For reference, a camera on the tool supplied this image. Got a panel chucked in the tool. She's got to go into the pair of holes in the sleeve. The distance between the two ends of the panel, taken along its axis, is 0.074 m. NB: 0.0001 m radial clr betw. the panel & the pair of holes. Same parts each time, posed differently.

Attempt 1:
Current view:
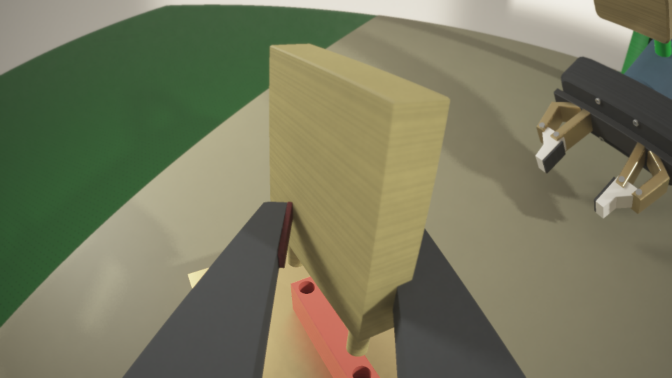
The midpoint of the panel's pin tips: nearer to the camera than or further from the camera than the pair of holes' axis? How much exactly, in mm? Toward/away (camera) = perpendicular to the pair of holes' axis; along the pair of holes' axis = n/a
nearer, 2.0 mm
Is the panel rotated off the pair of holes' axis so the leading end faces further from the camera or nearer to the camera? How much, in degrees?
nearer, 8°
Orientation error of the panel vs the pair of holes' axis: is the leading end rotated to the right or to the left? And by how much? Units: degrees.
left, 2°
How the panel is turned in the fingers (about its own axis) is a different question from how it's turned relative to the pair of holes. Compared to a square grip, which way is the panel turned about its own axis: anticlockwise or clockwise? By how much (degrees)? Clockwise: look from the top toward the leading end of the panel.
anticlockwise, 30°
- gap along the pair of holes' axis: 18.9 mm

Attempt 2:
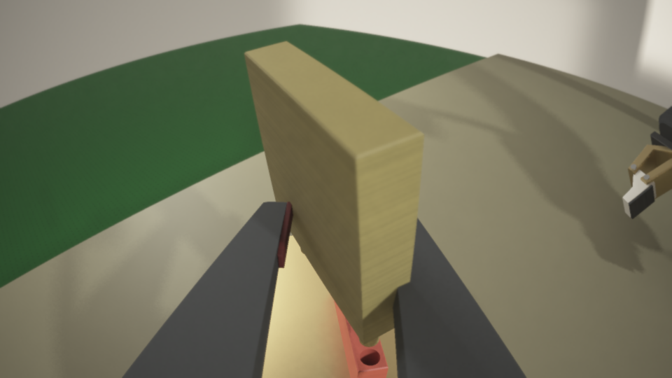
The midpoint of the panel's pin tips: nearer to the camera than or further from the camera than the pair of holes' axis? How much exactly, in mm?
nearer, 0.6 mm
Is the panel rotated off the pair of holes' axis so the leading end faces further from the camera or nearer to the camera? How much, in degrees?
further, 8°
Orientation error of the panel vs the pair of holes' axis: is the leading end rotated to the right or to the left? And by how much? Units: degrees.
right, 5°
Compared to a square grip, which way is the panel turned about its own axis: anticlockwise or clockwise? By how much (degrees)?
anticlockwise, 30°
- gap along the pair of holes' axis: 8.9 mm

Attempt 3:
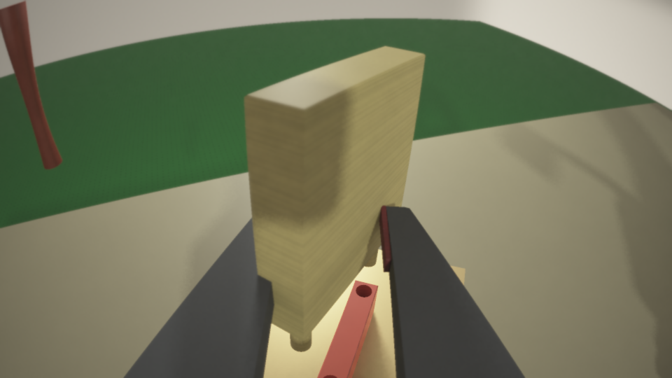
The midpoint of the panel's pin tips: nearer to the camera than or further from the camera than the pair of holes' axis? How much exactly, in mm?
further, 0.9 mm
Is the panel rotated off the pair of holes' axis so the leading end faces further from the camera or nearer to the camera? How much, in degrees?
nearer, 3°
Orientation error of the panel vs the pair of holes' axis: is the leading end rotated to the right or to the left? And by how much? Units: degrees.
left, 1°
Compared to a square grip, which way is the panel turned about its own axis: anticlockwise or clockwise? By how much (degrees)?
clockwise, 29°
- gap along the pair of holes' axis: 18.4 mm

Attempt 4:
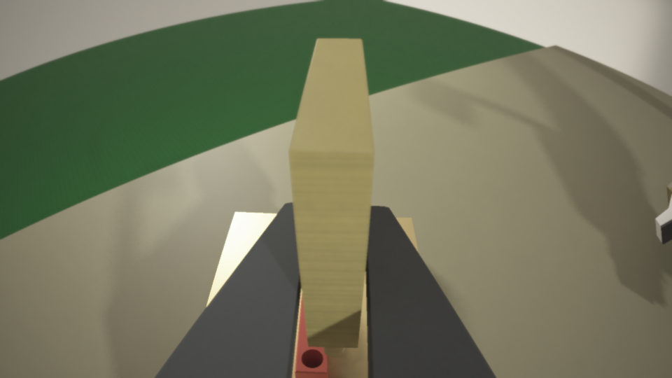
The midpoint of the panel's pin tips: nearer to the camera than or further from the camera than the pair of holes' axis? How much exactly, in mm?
further, 2.9 mm
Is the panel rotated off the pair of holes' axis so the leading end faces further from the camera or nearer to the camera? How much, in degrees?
further, 2°
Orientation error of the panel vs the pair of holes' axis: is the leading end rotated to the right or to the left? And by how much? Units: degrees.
right, 2°
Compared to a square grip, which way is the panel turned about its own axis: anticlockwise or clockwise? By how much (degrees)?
0°
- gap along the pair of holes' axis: 1.2 mm

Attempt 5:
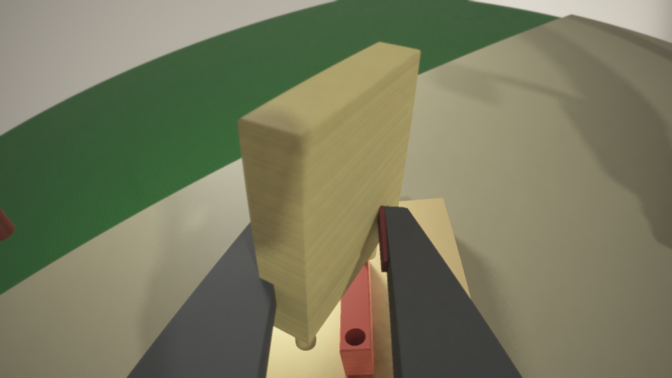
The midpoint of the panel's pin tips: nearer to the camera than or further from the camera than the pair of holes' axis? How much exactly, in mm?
nearer, 5.3 mm
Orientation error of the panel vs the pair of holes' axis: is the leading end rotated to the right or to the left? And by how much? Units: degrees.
left, 9°
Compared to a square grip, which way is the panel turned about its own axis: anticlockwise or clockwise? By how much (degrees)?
clockwise, 27°
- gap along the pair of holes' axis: 2.1 mm

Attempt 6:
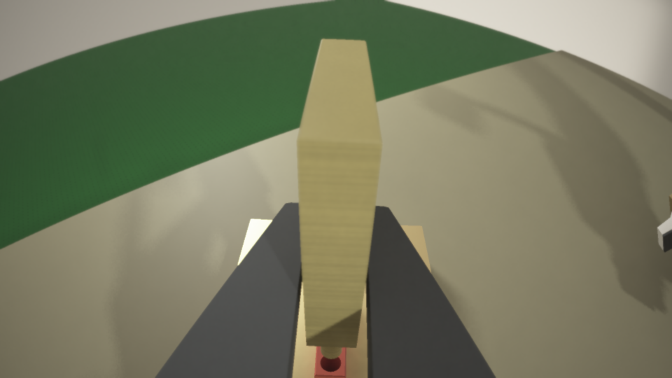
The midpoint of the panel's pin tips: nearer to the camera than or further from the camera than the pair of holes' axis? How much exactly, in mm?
0.0 mm
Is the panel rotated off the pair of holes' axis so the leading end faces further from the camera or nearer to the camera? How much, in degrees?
0°
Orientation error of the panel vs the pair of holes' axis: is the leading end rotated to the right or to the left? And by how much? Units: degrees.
0°
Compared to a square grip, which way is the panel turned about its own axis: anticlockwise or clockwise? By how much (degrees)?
0°
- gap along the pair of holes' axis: 7.9 mm

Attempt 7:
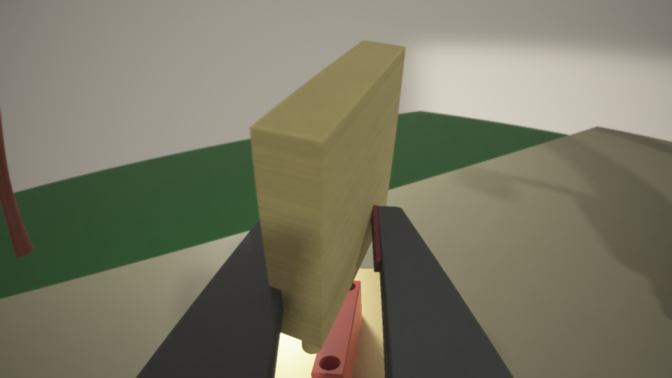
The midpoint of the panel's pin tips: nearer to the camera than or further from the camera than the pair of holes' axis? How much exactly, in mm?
0.0 mm
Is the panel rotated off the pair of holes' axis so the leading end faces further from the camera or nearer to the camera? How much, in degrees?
further, 18°
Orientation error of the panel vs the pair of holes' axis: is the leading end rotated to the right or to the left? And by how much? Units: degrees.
left, 4°
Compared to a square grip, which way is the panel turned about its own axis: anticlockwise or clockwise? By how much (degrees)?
clockwise, 20°
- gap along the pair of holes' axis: 10.6 mm

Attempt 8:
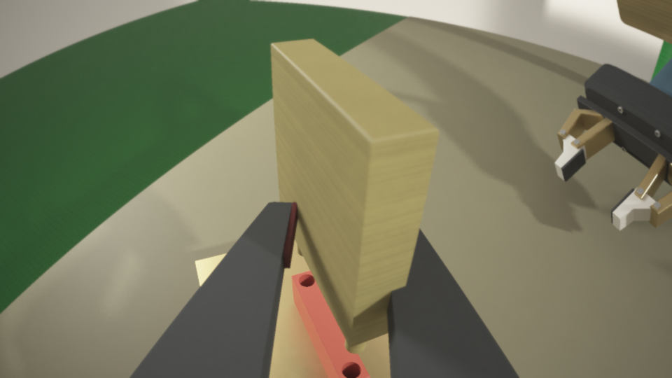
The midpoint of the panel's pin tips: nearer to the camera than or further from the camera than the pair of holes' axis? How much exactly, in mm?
0.0 mm
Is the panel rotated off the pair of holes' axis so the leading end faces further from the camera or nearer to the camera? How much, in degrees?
nearer, 1°
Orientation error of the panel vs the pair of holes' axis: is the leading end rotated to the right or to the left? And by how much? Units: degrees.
0°
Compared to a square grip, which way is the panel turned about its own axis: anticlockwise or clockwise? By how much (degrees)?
anticlockwise, 25°
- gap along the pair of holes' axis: 16.9 mm
